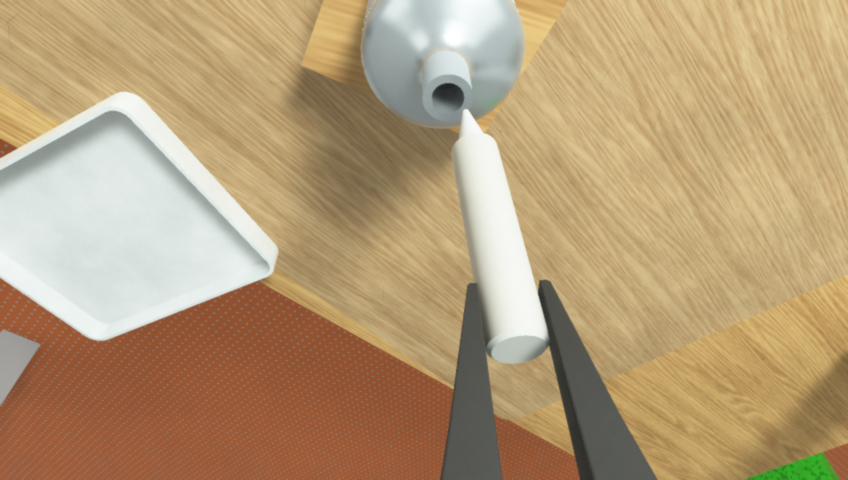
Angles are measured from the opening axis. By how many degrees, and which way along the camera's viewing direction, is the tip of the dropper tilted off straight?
8° toward the camera

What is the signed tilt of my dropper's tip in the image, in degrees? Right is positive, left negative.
-2°

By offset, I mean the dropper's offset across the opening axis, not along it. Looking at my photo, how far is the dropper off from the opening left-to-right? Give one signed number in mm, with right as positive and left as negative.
+5.2 mm

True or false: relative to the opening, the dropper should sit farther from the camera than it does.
True

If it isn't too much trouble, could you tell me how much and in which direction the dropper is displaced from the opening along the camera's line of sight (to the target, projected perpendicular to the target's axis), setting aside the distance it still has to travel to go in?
1.6 mm toward the camera
